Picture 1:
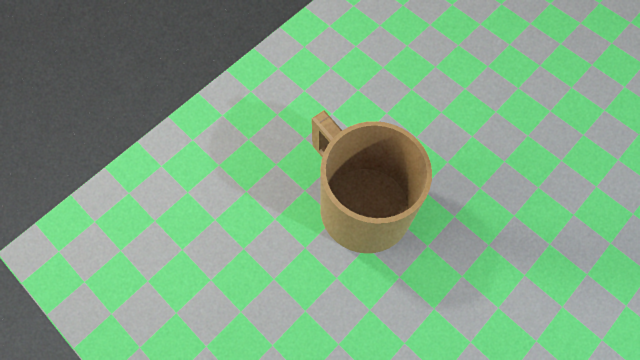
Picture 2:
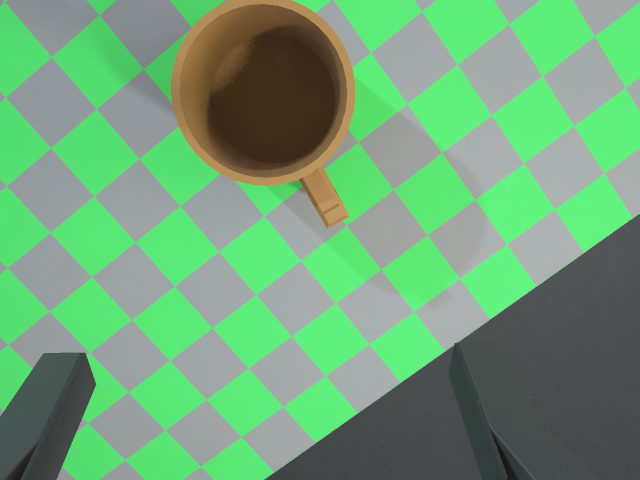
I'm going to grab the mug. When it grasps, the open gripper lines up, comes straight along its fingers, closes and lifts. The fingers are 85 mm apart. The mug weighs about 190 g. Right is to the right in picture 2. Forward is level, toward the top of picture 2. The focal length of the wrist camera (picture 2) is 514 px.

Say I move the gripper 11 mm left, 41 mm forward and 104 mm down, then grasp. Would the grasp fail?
Yes.

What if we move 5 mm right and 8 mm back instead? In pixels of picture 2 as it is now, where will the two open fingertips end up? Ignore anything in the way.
[115, 397] and [468, 387]

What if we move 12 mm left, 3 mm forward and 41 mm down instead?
[103, 298] and [376, 292]

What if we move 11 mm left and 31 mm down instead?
[95, 319] and [384, 311]

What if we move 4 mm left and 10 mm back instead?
[77, 405] and [432, 394]

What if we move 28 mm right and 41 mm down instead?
[234, 305] and [502, 299]

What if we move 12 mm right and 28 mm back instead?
[152, 470] and [492, 458]
